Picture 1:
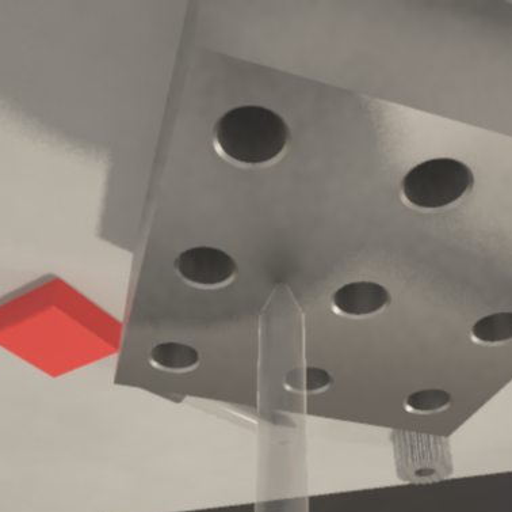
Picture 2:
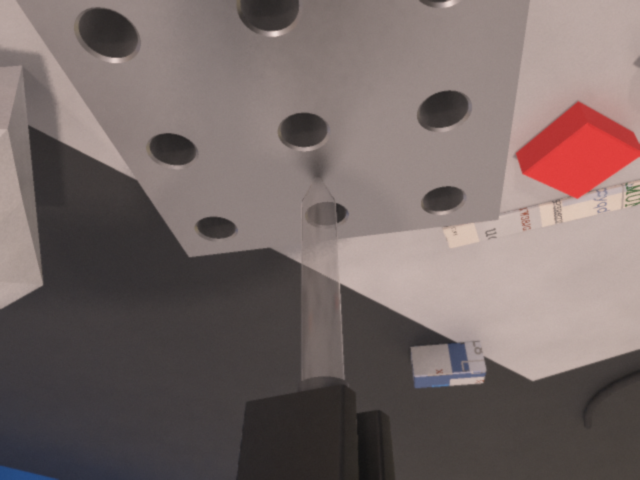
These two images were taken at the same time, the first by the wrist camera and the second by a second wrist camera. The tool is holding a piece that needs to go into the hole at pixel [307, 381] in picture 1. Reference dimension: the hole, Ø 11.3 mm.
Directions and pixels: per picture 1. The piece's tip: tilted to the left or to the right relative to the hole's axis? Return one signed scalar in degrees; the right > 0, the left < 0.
0
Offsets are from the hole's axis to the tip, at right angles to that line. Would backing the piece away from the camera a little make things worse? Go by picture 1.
No
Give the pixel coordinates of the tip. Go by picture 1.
[281, 285]
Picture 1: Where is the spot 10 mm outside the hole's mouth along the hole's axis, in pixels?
[308, 416]
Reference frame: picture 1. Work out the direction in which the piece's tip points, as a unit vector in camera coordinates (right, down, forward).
[0.00, -0.84, 0.55]
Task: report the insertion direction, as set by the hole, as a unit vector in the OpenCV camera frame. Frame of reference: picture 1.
[0.00, -0.84, 0.55]
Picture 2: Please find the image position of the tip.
[317, 180]
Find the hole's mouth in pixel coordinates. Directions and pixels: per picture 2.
[444, 112]
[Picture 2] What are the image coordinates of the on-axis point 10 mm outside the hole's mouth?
[451, 143]
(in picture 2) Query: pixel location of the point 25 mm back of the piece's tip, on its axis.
[319, 259]
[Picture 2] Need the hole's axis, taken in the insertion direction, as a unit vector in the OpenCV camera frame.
[-0.02, -0.82, 0.58]
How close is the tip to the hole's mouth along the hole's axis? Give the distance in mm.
0.1 mm
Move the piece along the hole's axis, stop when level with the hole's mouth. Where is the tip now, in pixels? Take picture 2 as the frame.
[317, 179]
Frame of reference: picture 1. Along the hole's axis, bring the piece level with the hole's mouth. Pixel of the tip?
[281, 285]
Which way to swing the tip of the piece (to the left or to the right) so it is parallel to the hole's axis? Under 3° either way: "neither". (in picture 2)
neither
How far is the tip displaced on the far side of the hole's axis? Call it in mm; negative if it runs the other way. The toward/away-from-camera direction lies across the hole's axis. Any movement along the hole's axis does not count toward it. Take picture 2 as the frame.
17.7
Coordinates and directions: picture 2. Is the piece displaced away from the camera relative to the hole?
Yes
